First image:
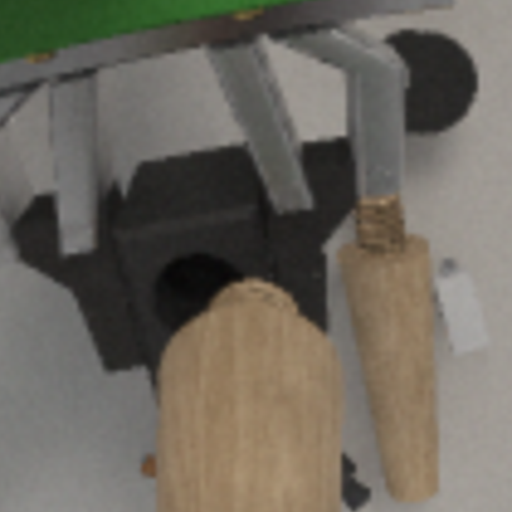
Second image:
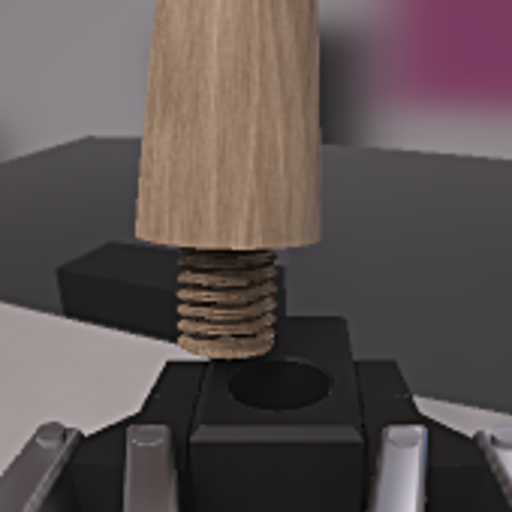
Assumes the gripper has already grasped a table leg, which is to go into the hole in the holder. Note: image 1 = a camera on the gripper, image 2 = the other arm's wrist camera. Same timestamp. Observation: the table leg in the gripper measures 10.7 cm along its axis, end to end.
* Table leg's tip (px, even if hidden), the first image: x=252, y=317
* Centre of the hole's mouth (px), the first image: x=200, y=299
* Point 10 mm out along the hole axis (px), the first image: x=197, y=322
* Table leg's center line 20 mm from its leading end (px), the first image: x=250, y=389
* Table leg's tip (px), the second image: x=226, y=345
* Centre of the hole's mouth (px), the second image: x=279, y=381
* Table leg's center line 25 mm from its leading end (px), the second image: x=229, y=189
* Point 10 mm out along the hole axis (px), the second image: x=278, y=324
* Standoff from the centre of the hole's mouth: 5 mm
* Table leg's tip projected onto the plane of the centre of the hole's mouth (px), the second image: x=227, y=371
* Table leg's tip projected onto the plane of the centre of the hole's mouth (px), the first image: x=252, y=306
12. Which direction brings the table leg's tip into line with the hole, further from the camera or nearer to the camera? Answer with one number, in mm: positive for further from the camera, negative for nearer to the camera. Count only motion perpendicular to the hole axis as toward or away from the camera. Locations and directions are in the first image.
-1
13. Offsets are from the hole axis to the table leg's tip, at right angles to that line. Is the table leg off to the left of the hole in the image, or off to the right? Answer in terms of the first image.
It's off to the right.
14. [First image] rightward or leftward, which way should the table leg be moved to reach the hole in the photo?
leftward
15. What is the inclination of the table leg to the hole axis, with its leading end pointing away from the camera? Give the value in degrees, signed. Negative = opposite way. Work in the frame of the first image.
-10
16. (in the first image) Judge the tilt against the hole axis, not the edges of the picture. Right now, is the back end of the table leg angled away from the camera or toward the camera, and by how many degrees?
Away from the camera, 10 degrees
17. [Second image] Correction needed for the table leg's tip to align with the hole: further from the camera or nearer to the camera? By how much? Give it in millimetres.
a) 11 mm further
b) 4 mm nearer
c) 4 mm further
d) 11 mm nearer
b
